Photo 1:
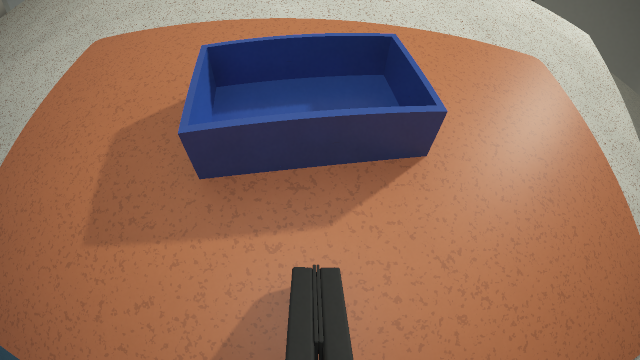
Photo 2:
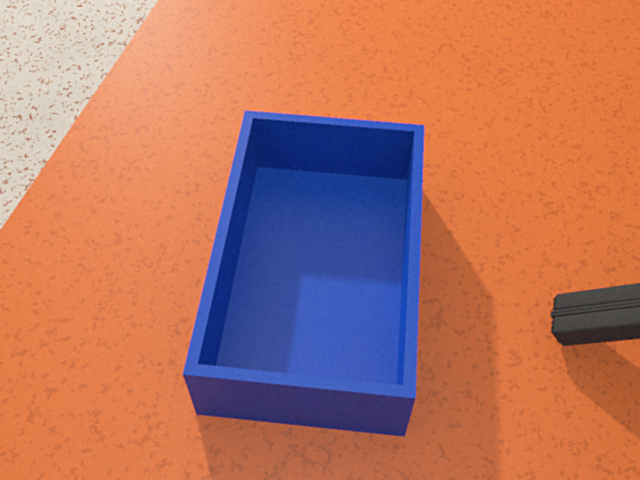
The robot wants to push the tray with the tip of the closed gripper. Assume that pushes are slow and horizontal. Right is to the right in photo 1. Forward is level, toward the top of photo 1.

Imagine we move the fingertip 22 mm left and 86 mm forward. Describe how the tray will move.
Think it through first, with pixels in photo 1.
The push goes from (315, 274) to (277, 116).
In photo 1, it goes mostly up.
The center of mass is at (308, 99). Projected to the push's height, it's at (308, 110).
The push's line passes left of the center of mass.
Pushing up, left of the center of mass, turns it clockwise.
Answer: It slides, and turns clockwise by about 20° (seen from above).
